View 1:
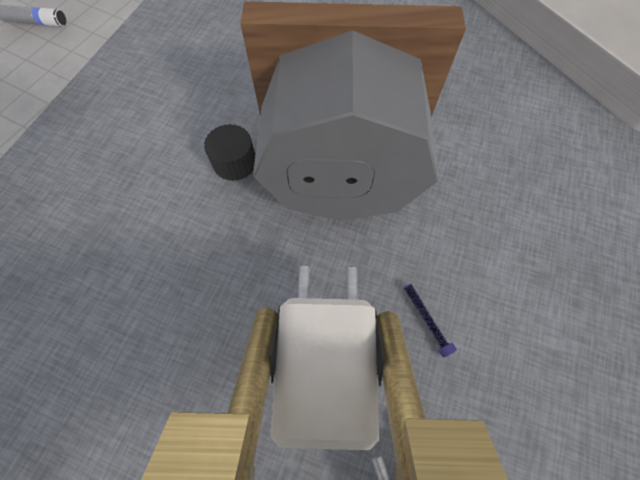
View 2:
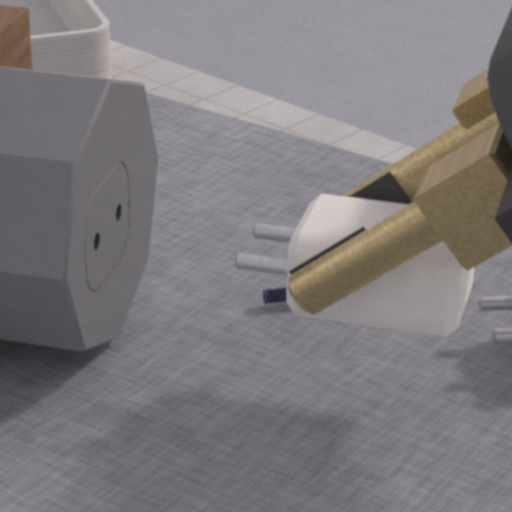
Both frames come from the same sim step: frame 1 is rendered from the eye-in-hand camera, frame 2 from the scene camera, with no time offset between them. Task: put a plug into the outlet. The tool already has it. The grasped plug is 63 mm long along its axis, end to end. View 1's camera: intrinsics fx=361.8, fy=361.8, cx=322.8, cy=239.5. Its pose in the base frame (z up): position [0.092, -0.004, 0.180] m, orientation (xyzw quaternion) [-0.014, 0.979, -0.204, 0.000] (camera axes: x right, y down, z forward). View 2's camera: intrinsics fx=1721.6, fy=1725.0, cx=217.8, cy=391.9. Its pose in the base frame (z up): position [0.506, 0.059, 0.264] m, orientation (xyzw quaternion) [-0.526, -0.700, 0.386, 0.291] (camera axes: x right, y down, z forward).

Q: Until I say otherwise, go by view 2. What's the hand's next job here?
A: It's lined up and straight, so push it straight in.
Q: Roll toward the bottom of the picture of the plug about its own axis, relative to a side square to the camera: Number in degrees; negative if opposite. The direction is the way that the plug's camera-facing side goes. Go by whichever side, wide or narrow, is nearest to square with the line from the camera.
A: 28.1
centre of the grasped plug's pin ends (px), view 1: [328, 266]
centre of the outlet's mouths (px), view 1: [330, 180]
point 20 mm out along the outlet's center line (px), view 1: [329, 220]
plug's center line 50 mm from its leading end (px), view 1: [325, 403]
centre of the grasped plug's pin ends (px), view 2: [245, 245]
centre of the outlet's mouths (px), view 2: [107, 226]
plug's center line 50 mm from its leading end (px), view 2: [422, 268]
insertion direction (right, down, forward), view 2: [-0.96, -0.15, 0.23]
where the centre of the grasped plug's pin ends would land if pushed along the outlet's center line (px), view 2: [107, 226]
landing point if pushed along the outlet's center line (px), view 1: [330, 180]
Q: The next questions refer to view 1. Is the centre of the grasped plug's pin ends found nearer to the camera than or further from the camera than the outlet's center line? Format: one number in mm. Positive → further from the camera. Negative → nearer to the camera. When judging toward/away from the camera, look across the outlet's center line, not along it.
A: 0.1
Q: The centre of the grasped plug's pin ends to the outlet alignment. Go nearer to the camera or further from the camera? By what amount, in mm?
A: nearer, 0.1 mm
